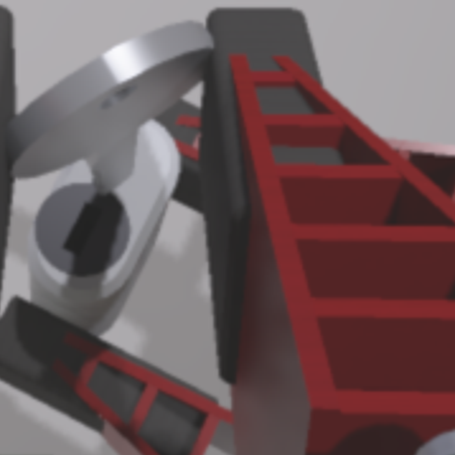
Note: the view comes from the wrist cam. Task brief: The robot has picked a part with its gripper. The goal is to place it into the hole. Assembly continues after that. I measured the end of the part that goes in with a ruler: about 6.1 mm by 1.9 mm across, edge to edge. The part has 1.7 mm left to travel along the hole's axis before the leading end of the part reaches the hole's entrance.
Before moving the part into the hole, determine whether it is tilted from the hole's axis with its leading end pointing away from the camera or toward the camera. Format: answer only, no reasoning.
away
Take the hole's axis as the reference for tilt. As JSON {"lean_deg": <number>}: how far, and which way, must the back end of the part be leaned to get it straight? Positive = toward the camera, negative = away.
{"lean_deg": -6}
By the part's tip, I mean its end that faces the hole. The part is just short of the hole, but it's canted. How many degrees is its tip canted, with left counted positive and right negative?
-2°
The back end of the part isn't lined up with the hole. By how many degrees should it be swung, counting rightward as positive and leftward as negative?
+2°
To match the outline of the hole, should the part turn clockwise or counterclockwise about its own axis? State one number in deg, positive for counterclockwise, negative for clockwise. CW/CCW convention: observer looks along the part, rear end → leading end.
+33
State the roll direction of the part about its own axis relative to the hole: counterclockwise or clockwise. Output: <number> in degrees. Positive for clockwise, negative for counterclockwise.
+33
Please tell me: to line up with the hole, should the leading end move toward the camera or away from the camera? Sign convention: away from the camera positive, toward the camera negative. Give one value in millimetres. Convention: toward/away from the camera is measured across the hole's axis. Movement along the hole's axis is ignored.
-5.8
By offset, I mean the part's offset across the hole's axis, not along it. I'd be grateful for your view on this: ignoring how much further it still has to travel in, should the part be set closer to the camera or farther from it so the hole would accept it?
closer
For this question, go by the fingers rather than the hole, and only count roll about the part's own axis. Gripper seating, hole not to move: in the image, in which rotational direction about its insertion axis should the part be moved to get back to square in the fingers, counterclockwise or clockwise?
Clockwise
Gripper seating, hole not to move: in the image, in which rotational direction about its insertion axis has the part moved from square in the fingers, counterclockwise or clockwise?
Counterclockwise
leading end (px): (107, 184)
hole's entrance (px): (82, 228)
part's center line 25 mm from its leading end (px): (108, 141)
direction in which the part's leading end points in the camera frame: [0.03, 0.29, 0.96]
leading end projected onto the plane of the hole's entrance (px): (107, 187)
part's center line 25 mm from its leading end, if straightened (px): (118, 118)
